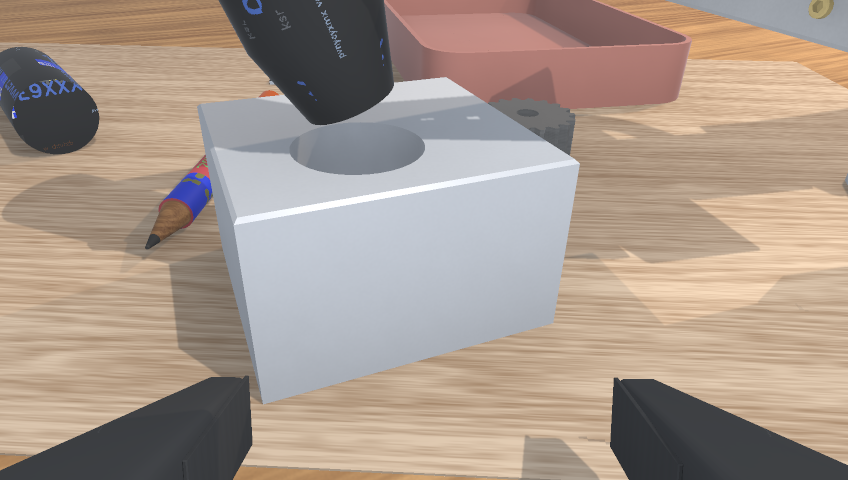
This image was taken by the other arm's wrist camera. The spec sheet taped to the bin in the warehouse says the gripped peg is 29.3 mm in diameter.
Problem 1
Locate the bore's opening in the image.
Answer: (357, 146)
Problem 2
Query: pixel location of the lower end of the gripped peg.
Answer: (350, 100)
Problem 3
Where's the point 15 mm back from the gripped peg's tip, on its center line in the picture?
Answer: (320, 33)
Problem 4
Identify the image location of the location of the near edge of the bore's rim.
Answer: (359, 174)
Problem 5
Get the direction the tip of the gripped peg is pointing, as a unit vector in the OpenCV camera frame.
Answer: [0.35, 0.77, 0.54]
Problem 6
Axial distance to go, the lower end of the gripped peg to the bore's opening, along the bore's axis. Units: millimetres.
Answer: 10 mm
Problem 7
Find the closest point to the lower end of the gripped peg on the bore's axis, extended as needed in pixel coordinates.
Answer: (356, 101)
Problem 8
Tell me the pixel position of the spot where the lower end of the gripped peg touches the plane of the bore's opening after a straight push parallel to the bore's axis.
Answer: (352, 144)
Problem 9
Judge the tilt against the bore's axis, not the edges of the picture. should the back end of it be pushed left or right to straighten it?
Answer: right
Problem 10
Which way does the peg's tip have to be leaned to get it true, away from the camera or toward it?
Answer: Toward
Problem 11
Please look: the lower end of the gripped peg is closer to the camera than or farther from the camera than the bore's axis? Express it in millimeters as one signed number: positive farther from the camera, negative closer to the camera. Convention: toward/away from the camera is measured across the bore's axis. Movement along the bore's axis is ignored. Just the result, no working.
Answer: 1
